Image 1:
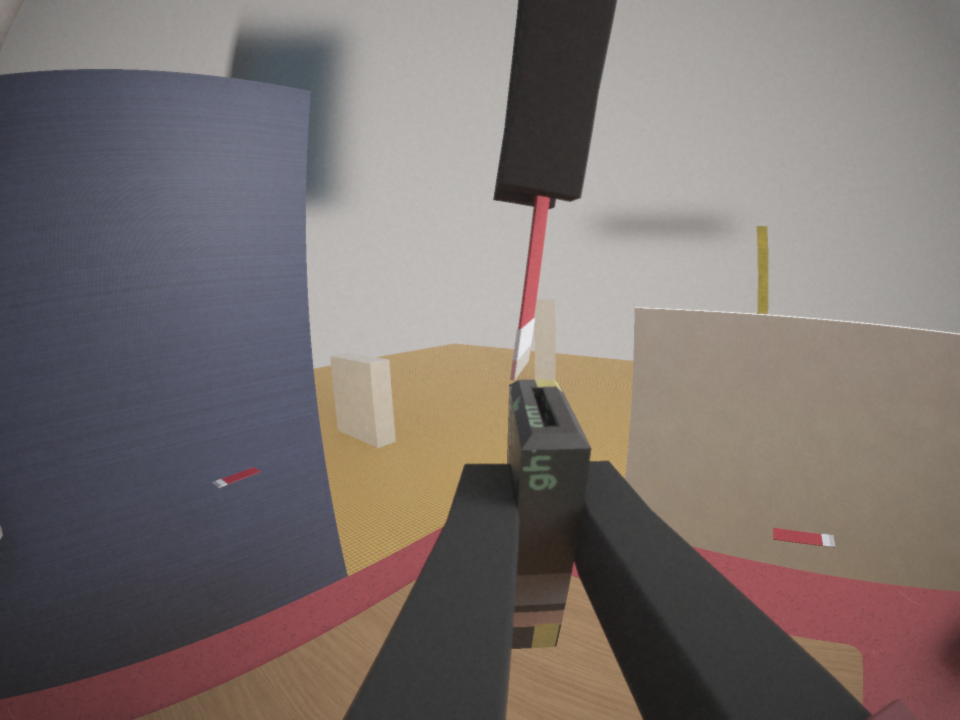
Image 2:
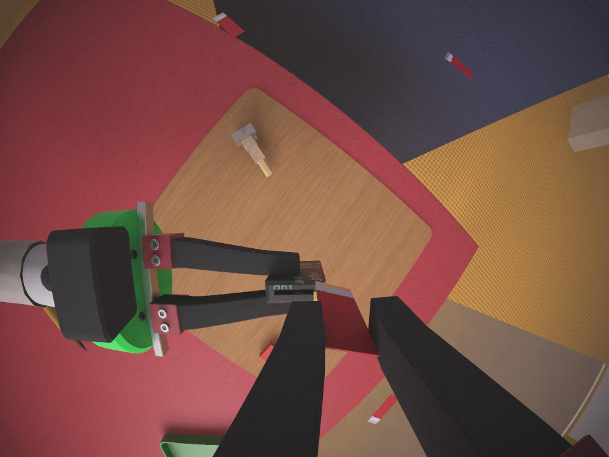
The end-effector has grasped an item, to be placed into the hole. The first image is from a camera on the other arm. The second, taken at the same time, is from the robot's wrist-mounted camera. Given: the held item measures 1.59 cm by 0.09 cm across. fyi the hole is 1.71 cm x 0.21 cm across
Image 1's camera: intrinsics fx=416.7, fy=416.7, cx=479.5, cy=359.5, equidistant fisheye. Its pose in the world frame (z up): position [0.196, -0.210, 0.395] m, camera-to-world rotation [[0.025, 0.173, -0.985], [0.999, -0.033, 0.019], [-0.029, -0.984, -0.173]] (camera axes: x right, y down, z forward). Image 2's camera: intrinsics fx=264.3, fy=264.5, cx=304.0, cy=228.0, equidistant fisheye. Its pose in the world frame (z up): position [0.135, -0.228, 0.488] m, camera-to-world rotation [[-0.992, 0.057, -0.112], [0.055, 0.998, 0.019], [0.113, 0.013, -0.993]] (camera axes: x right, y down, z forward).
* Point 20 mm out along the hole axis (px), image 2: (291, 307)

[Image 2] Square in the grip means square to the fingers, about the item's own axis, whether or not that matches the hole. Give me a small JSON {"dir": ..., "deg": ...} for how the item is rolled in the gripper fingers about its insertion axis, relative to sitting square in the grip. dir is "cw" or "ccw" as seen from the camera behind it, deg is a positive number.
{"dir": "cw", "deg": 17}

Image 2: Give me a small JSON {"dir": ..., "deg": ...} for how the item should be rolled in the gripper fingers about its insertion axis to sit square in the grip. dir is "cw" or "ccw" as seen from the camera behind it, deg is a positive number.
{"dir": "ccw", "deg": 17}
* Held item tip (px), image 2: (332, 285)
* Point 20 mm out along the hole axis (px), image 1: (548, 287)
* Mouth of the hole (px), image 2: (293, 292)
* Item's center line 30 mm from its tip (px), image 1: (539, 225)

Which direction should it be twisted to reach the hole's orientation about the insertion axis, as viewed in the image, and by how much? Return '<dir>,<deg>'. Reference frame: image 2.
counterclockwise,17

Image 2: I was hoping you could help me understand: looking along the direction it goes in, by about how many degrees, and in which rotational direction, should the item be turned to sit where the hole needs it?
17° counterclockwise
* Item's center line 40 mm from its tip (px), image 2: (347, 333)

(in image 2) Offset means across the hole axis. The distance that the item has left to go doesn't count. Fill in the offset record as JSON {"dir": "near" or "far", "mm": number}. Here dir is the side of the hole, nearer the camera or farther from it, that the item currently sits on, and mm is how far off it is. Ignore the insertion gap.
{"dir": "near", "mm": 1.5}
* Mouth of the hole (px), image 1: (543, 404)
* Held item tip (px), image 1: (520, 369)
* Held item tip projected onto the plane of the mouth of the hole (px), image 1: (519, 372)
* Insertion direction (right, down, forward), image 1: [0.00, 0.96, 0.29]
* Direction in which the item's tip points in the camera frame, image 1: [-0.11, 0.96, 0.27]

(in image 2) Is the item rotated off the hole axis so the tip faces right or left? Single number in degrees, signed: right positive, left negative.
-1

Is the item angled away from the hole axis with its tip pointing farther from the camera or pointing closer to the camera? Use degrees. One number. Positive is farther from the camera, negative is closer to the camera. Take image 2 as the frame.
-6

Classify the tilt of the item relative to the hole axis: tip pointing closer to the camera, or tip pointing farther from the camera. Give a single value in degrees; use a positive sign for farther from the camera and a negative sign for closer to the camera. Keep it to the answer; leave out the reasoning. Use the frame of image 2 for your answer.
-6
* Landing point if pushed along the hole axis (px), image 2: (332, 285)
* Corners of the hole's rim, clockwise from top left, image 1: (531, 386), (542, 386), (558, 425), (544, 425)

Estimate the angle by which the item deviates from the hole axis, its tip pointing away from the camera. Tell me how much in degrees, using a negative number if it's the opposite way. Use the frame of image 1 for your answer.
-2

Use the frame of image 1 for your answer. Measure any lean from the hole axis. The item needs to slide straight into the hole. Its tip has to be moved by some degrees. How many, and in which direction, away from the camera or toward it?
2 degrees, away from the camera.

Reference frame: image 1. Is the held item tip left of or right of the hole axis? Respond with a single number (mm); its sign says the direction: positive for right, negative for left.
-4.7
